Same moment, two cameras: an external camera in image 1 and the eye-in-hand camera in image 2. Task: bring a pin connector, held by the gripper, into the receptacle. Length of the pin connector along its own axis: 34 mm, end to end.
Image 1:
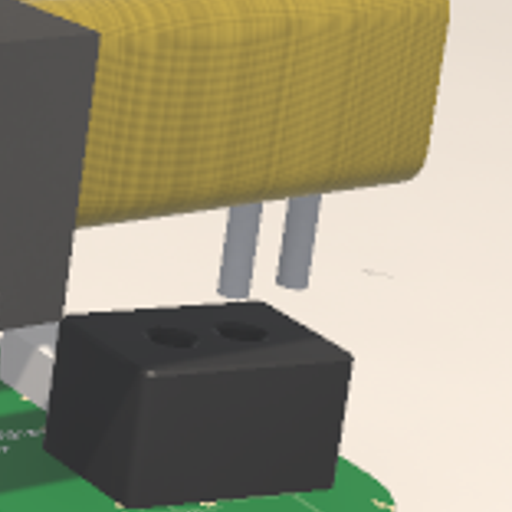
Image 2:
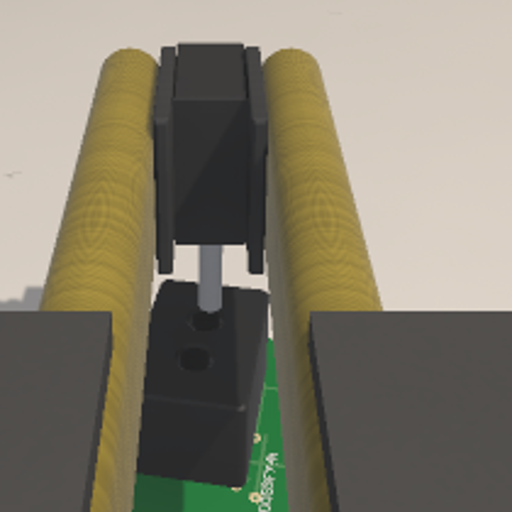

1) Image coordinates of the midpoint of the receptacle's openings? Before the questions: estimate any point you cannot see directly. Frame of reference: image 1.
[206, 334]
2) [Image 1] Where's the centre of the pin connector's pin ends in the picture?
[262, 289]
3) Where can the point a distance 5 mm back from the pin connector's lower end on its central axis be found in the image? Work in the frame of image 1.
[269, 240]
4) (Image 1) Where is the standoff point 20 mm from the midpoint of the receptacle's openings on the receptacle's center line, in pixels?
[235, 137]
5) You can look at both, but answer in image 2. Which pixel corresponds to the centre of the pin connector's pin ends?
[210, 286]
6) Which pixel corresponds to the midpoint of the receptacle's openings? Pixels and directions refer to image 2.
[200, 337]
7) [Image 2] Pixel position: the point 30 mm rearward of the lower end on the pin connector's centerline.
[210, 95]
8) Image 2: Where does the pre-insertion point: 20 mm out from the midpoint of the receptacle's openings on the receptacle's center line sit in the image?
[199, 214]
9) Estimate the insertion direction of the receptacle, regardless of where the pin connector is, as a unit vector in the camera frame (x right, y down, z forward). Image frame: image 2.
[0.00, 0.90, 0.43]
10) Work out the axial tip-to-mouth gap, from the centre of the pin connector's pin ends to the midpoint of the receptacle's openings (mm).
4.5 mm
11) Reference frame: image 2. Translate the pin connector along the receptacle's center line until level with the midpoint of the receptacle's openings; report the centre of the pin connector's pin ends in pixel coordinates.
[210, 311]
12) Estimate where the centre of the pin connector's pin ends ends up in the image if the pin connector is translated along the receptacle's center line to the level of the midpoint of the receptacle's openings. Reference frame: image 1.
[256, 332]
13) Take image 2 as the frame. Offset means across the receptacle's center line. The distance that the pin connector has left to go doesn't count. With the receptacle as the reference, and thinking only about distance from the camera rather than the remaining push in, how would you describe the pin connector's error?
Further from the camera than the target
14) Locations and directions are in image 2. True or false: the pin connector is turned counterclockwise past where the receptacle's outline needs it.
True
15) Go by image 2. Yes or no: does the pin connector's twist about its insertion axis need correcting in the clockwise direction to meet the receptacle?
Yes
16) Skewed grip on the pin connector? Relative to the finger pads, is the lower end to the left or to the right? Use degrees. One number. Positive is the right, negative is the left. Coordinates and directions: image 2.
0.0
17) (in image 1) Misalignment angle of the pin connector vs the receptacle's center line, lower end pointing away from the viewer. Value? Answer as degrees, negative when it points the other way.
0.0
